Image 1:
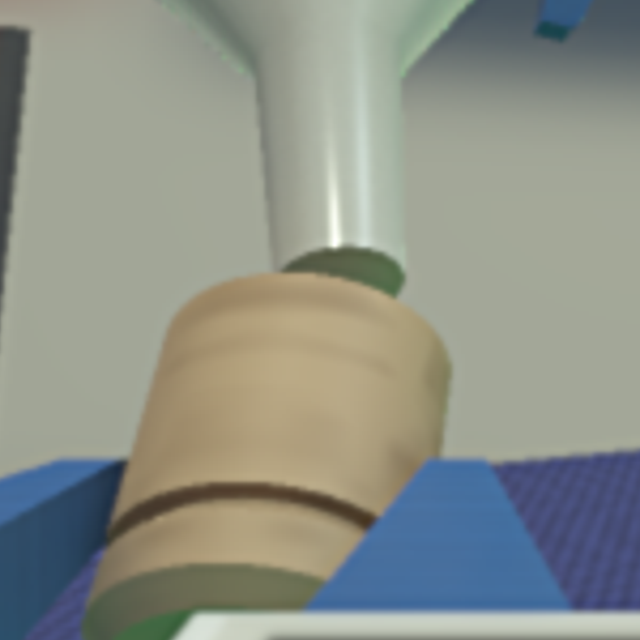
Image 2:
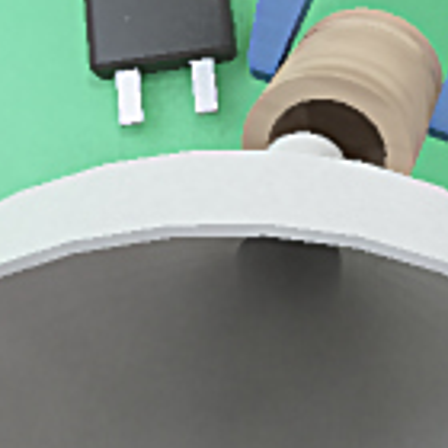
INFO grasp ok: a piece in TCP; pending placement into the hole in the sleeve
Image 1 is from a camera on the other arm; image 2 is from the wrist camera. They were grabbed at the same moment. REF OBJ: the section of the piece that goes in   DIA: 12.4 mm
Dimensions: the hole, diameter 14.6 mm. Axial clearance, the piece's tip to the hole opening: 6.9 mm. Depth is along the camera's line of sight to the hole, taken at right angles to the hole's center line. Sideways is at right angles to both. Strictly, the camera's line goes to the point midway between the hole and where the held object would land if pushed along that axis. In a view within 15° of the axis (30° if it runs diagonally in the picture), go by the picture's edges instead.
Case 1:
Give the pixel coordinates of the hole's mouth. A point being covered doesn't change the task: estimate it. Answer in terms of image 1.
(309, 363)
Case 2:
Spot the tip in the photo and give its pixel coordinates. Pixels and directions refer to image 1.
(339, 283)
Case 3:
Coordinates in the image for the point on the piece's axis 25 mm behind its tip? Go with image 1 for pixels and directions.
(327, 44)
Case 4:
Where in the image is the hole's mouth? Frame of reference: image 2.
(327, 152)
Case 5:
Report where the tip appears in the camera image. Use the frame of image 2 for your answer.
(303, 171)
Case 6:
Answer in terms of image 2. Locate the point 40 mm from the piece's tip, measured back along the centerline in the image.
(271, 373)
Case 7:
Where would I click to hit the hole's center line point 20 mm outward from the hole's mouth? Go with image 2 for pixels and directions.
(279, 238)
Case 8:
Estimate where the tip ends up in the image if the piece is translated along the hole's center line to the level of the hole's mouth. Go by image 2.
(318, 144)
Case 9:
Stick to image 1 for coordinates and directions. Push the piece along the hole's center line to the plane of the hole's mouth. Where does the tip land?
(324, 358)
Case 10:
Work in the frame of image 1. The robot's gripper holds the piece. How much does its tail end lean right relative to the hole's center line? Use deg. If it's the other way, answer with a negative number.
-11.7
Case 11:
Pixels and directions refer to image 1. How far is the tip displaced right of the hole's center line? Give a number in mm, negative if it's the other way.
1.0
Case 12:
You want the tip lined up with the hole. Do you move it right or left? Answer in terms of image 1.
left
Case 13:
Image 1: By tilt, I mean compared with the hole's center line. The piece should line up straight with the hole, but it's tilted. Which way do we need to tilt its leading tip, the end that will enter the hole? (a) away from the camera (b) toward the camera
b
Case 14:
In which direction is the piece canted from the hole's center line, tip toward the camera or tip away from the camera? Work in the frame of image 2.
away
